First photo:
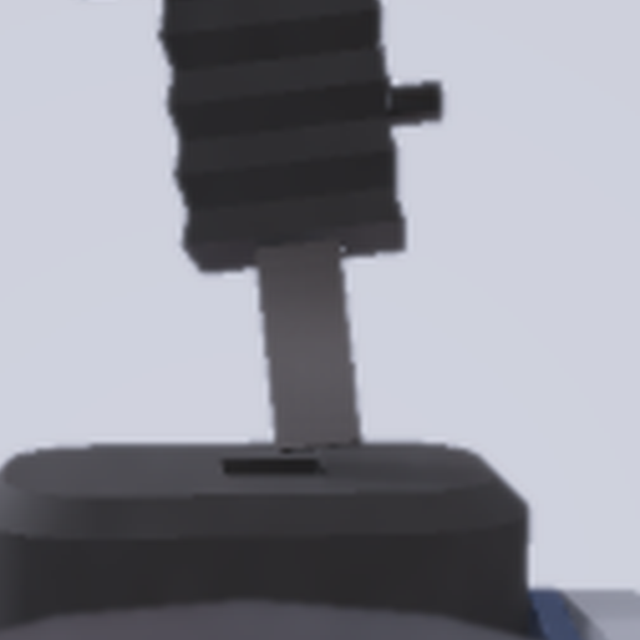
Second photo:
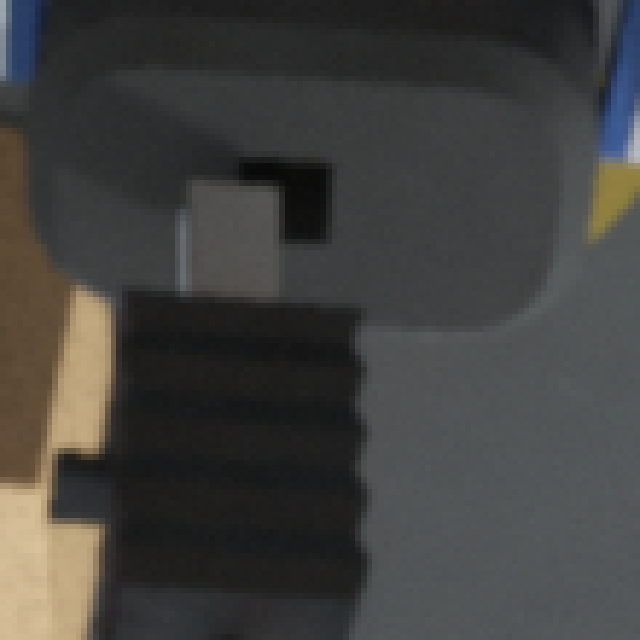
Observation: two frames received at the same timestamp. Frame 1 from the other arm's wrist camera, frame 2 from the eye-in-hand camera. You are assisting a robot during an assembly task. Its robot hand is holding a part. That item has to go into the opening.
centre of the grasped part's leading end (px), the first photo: (319, 447)
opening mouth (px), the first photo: (273, 466)
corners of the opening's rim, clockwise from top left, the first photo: (221, 459), (316, 457), (326, 475), (227, 476)
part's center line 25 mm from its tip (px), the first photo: (279, 76)
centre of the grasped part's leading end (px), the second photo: (228, 211)
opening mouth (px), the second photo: (279, 200)
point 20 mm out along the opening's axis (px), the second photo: (251, 405)
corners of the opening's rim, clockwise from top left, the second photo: (229, 155), (332, 162), (327, 245), (228, 237)
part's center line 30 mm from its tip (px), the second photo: (225, 611)
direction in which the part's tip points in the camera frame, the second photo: [0.01, -0.87, 0.50]
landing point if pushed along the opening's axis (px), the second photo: (230, 200)
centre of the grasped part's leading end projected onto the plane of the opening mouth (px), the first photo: (319, 465)

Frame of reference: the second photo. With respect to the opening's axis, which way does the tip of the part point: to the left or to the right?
left

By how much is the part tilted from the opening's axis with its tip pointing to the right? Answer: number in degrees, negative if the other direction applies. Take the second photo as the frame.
-6

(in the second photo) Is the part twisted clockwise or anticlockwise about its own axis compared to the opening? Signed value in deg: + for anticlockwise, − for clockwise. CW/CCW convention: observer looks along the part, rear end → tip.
-7

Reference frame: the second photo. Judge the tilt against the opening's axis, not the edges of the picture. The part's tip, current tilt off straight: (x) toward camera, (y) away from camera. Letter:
x

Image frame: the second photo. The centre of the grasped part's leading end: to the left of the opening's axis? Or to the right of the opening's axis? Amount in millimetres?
left, 3.1 mm

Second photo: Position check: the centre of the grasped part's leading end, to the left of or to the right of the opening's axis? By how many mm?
left, 3.1 mm

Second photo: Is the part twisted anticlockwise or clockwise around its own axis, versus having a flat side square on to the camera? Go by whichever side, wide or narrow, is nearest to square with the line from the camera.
clockwise

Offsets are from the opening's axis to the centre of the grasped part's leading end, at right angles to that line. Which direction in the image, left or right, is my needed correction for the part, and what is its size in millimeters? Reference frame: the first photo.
Left, 3.1 mm

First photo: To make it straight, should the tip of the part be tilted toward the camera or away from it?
The tip should be tilted 13° away from the camera.
